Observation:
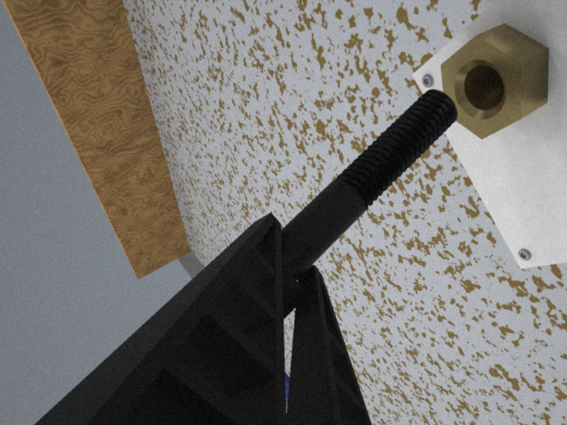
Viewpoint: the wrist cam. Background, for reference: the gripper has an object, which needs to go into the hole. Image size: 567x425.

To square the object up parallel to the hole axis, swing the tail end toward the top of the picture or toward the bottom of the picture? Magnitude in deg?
15° up

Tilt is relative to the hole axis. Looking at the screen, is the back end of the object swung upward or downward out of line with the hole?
downward

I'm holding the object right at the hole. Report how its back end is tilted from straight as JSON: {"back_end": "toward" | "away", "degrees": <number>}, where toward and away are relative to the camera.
{"back_end": "away", "degrees": 11}

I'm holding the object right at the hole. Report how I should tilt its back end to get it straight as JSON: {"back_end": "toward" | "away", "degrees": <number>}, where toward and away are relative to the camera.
{"back_end": "toward", "degrees": 11}

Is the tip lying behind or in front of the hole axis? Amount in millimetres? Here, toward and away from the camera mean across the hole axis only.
3.6 mm behind
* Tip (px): (440, 106)
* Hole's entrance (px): (479, 90)
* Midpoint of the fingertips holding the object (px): (290, 249)
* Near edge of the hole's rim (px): (497, 81)
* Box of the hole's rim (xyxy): [459, 67, 499, 112]
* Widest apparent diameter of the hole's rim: 46 px
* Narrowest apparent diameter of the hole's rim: 39 px
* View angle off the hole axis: 38°
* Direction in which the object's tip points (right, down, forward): [0.69, -0.68, 0.23]
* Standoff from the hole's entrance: 12.4 mm
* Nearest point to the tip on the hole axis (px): (451, 105)
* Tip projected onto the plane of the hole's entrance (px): (468, 91)
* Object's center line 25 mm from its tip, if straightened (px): (377, 139)
